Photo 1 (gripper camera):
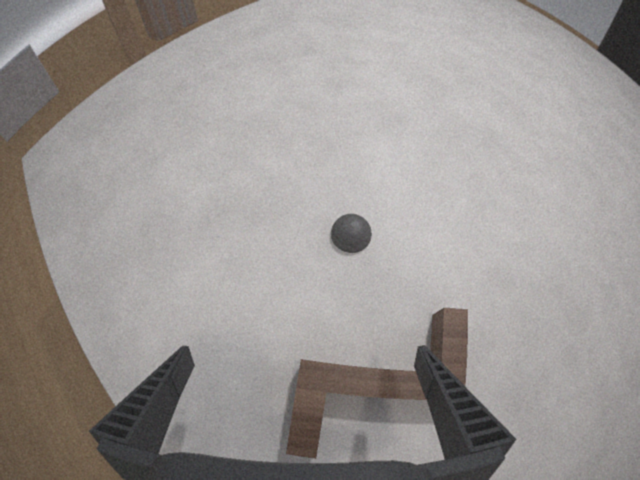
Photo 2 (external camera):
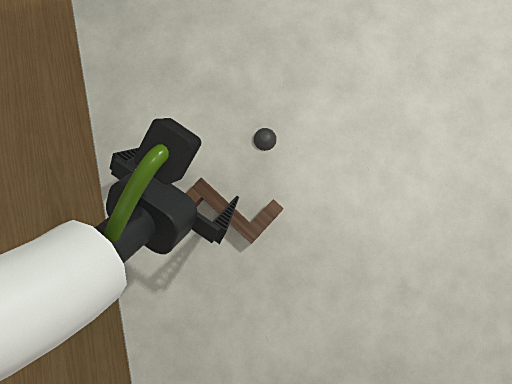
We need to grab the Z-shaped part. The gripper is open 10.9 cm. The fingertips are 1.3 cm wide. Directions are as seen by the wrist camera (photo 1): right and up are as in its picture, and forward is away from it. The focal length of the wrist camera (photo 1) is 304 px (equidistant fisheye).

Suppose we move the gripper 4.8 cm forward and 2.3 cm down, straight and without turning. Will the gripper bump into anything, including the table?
Yes.
